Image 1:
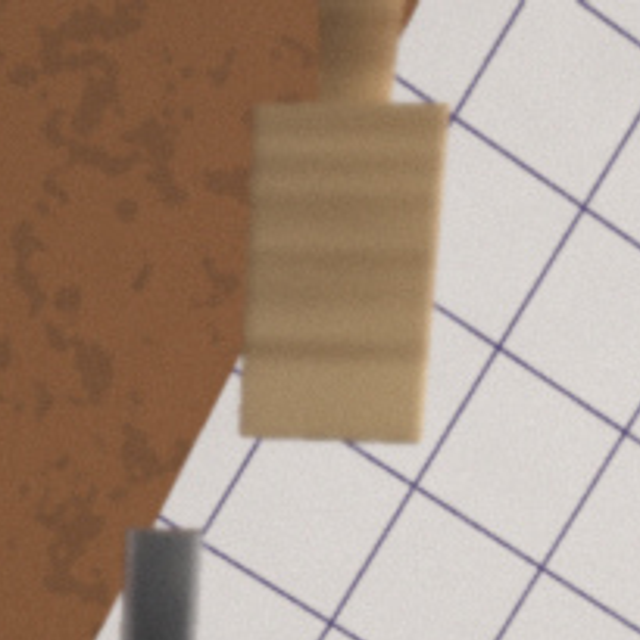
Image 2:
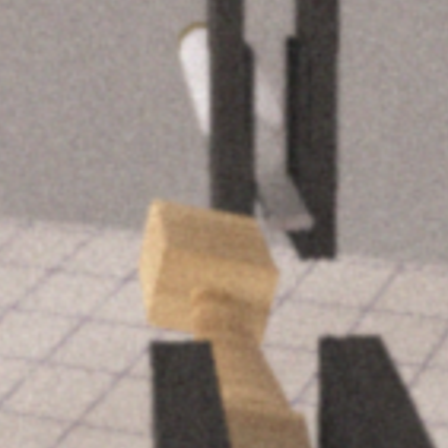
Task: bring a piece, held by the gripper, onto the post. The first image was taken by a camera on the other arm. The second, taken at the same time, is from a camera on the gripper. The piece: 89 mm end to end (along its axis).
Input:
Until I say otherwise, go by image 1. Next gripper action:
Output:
Twist the piece 14° counterclockwise, as seen from its rear end. Shift the piece 11.0 mm left and 1.9 mm towards the camera. Then slide it straight on.
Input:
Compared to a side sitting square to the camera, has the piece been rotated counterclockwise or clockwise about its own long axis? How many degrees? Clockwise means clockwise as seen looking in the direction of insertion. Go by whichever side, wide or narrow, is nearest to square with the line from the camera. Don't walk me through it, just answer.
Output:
3° clockwise
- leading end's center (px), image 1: (331, 434)
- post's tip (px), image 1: (164, 529)
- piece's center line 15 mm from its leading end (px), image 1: (347, 203)
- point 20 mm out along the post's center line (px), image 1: (180, 228)
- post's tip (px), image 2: (289, 222)
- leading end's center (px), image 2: (197, 243)
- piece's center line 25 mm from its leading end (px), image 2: (216, 309)
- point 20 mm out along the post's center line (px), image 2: (310, 269)
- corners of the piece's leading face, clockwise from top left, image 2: (152, 197), (258, 218), (240, 288), (137, 268)
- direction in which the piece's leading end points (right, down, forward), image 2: [-0.05, -0.36, 0.93]
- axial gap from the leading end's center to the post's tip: 6.8 mm
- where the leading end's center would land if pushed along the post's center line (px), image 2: (193, 228)
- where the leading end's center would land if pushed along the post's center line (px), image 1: (323, 532)
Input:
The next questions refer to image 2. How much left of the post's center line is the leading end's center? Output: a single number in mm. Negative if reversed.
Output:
10.7
